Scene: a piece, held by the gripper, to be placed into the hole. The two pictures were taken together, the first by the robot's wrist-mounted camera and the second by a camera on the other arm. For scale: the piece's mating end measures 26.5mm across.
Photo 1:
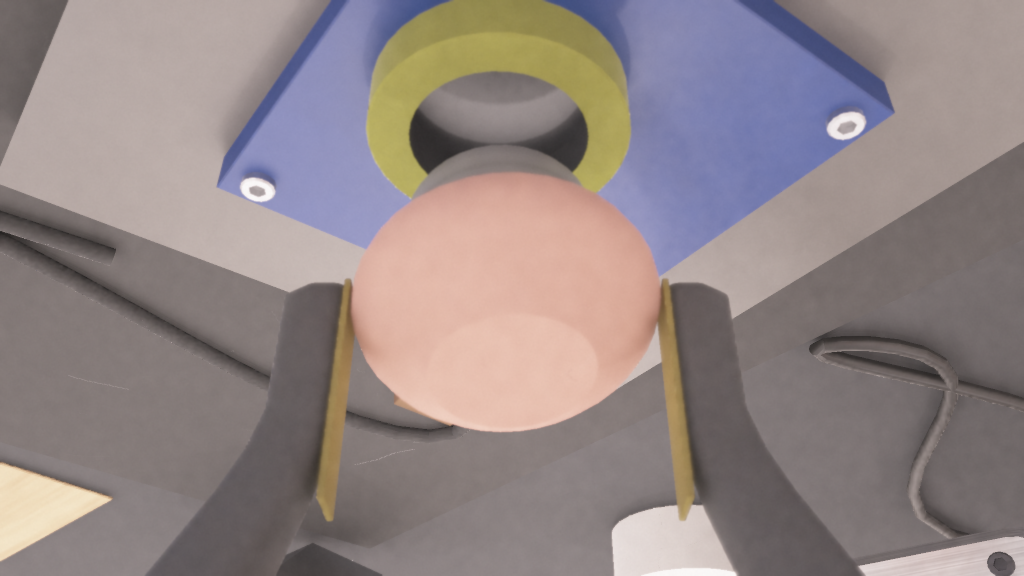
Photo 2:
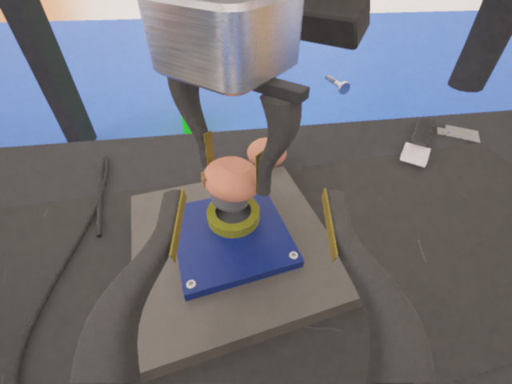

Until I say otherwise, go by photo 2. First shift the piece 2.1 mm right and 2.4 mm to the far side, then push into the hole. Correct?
No. Tilt the piece's back end 10° left and 5° to the near side, pivoting on its leading end. Then make that move, and slide it straight in.
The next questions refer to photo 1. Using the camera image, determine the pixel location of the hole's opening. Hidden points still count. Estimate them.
(498, 140)
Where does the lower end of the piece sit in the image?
(498, 217)
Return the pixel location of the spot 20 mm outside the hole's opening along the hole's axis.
(497, 245)
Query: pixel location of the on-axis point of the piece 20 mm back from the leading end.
(507, 315)
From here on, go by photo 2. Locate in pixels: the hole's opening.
(233, 210)
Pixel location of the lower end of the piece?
(229, 200)
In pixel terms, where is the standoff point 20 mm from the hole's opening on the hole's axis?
(232, 190)
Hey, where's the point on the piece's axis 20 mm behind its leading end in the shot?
(233, 177)
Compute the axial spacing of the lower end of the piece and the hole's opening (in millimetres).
12.3
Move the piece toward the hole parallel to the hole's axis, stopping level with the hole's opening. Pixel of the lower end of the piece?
(230, 212)
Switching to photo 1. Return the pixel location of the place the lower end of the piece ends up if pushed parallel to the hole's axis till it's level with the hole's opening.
(499, 155)
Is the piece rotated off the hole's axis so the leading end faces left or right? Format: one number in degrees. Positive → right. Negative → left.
-4
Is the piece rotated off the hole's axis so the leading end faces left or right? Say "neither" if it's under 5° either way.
neither
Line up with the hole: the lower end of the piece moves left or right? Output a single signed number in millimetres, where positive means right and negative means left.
-0.1
